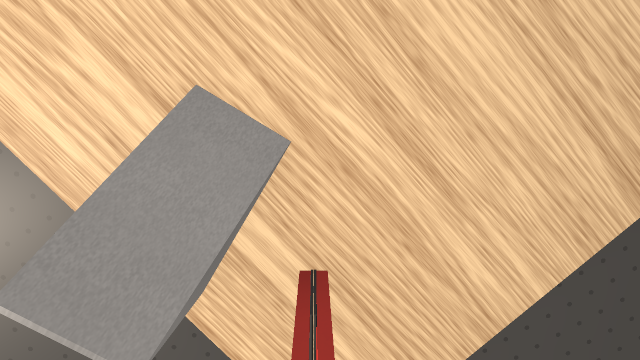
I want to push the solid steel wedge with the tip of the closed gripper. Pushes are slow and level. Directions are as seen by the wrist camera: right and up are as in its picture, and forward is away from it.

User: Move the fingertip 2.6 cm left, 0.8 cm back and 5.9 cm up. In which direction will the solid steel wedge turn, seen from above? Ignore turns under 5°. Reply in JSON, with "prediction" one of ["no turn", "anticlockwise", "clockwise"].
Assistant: {"prediction": "anticlockwise"}

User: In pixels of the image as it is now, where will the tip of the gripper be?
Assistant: (251, 155)

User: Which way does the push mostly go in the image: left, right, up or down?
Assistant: up

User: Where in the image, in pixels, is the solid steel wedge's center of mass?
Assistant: (168, 227)
